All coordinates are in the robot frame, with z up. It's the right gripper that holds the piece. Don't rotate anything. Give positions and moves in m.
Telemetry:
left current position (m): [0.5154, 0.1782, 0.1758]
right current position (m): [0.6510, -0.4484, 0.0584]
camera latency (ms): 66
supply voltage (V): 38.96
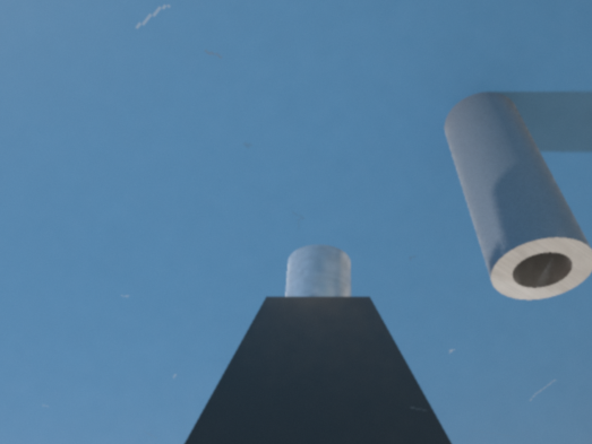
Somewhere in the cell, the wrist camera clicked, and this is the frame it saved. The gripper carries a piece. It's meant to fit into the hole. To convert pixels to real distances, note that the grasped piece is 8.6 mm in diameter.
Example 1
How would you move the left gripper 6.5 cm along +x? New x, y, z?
[0.5804, 0.1782, 0.1758]
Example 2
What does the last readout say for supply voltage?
38.96 V
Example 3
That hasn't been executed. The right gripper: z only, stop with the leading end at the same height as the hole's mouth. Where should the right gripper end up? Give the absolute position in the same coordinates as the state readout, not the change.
[0.6510, -0.4484, 0.0521]
